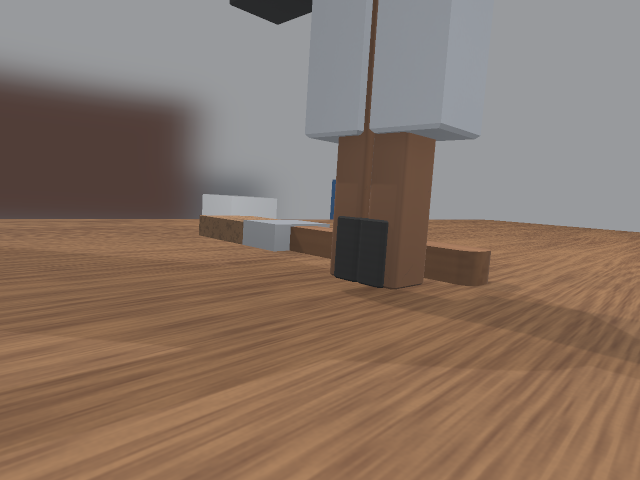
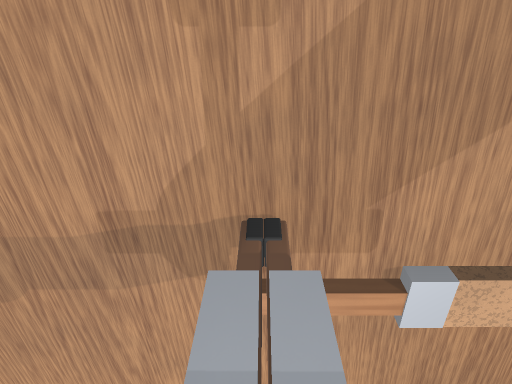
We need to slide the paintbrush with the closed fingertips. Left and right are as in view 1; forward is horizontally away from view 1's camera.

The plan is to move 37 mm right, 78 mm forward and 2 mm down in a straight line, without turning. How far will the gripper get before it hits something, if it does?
About 31 mm
